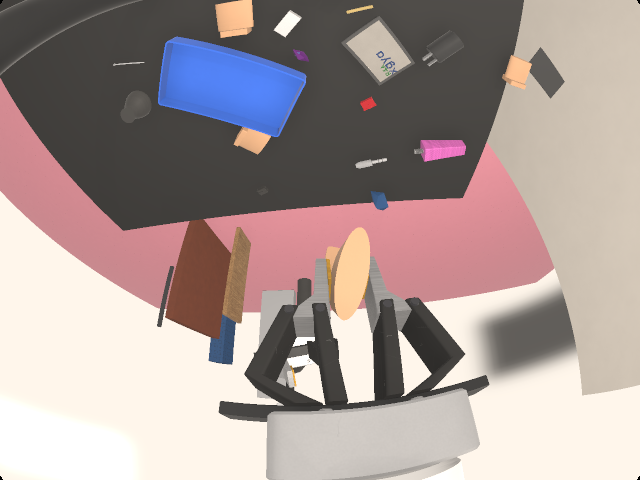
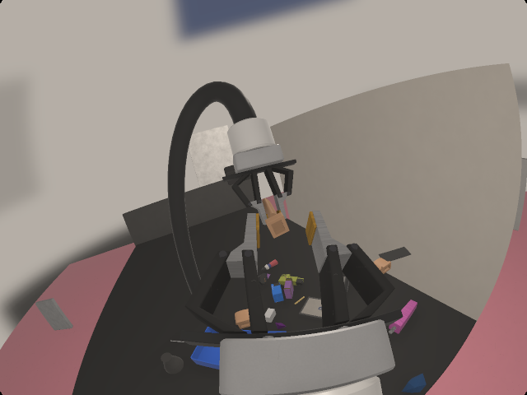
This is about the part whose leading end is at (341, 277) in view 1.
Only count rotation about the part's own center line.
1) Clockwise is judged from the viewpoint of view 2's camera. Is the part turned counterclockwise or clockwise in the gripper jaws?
counterclockwise
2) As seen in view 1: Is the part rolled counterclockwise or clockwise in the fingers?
clockwise
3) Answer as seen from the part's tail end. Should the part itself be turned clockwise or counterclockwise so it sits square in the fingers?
counterclockwise
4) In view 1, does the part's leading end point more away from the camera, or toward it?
away
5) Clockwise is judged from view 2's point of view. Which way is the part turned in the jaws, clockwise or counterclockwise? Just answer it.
counterclockwise
